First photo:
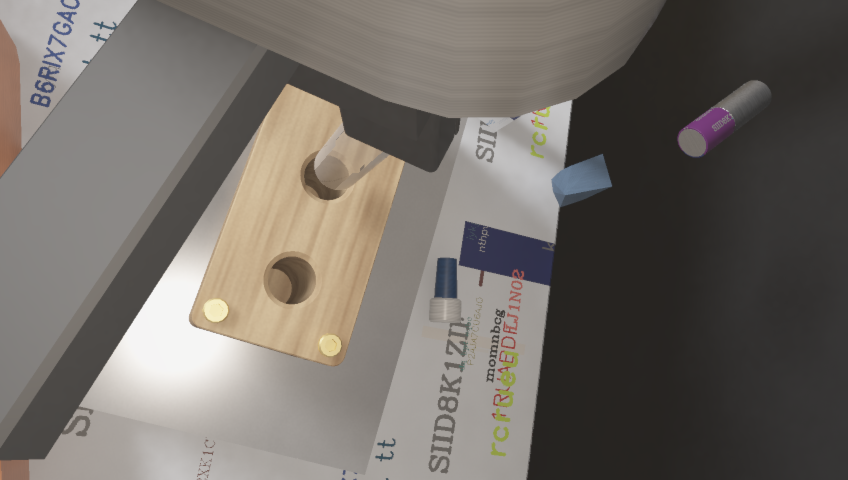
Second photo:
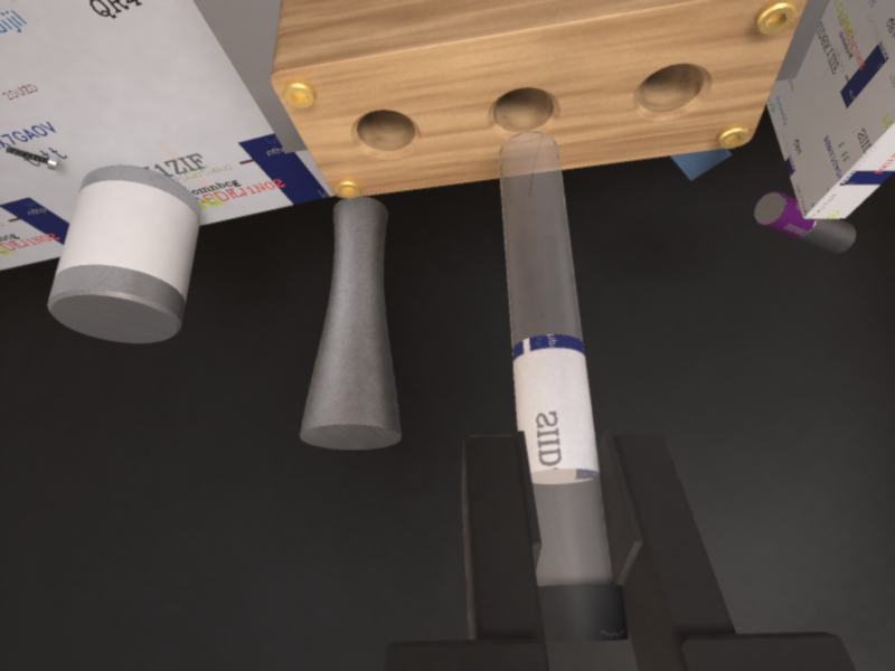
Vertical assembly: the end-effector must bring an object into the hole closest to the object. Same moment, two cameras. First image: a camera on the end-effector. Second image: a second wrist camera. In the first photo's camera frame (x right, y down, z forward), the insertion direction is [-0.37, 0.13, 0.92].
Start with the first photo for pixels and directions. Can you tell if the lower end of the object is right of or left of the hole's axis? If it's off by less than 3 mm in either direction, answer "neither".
neither
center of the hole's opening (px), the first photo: (328, 176)
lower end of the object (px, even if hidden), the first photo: (336, 168)
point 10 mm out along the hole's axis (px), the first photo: (336, 168)
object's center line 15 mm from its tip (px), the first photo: (350, 154)
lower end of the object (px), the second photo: (528, 150)
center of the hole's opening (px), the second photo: (523, 115)
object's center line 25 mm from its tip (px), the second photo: (537, 247)
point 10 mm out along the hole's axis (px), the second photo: (527, 150)
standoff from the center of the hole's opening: 10.0 mm
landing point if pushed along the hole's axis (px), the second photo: (524, 115)
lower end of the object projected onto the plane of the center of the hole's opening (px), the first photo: (328, 176)
